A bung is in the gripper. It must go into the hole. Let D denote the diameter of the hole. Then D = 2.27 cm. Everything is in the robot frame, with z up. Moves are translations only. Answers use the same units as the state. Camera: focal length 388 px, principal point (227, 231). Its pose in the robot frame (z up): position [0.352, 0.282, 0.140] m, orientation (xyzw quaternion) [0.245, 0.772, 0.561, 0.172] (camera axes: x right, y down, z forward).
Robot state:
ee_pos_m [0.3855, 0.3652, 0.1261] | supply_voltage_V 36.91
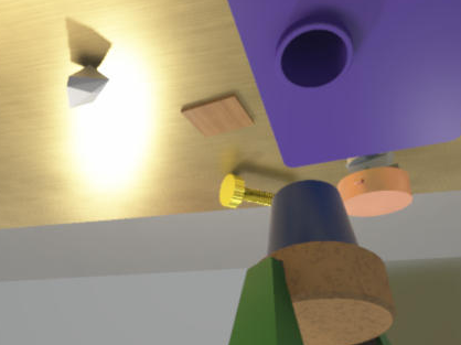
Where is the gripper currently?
[0.3855, 0.3652, 0.1261]
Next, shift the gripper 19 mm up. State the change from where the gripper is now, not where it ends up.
[0.0000, 0.0000, 0.0190]
